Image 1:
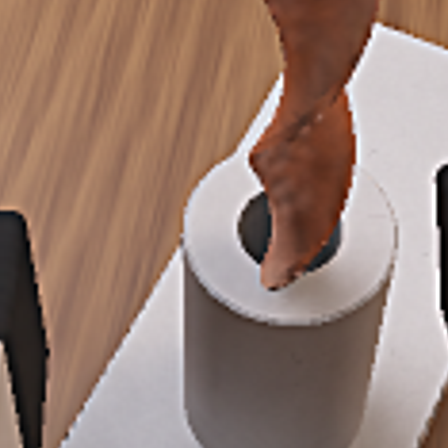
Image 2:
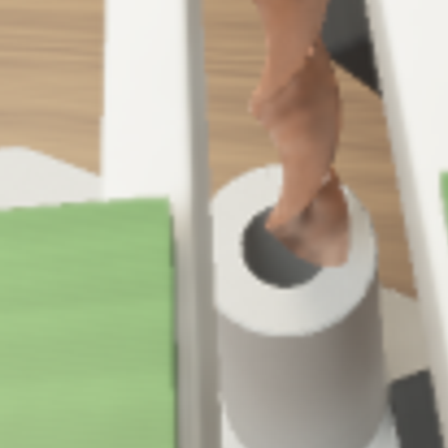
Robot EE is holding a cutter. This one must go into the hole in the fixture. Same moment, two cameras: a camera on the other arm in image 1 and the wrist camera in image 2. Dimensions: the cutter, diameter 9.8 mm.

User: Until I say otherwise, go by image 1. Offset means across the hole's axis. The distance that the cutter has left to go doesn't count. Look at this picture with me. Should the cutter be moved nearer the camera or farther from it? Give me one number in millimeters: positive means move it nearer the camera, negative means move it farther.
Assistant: -2.9 mm
